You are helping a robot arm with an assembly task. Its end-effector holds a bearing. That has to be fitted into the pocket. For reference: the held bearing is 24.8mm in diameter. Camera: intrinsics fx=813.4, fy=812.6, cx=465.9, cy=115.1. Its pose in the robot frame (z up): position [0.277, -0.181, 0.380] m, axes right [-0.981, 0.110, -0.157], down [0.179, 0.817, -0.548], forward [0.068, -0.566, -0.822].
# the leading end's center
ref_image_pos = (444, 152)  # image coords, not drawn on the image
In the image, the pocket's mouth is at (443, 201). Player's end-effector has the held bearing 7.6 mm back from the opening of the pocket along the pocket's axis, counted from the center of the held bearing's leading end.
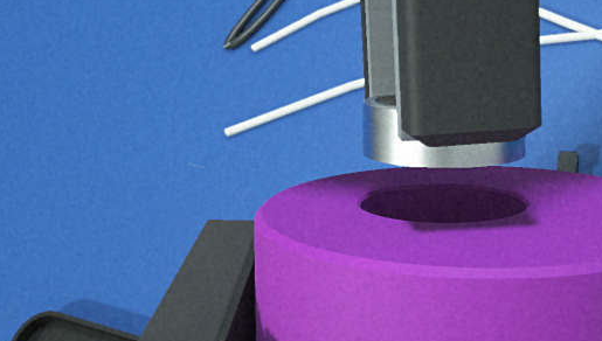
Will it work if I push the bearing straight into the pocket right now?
Yes. It's lined up and straight, so guide it straight in.
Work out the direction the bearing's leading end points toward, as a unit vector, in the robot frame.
[0.20, 0.74, -0.64]
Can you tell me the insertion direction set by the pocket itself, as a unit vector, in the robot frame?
[0.20, 0.74, -0.64]
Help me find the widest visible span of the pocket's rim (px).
166
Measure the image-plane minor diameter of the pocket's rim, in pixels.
37
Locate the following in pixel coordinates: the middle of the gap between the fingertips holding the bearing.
(441, 123)
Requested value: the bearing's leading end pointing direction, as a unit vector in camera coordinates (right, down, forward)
[-0.02, 0.99, 0.12]
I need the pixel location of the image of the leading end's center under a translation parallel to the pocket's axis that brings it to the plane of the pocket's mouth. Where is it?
(443, 201)
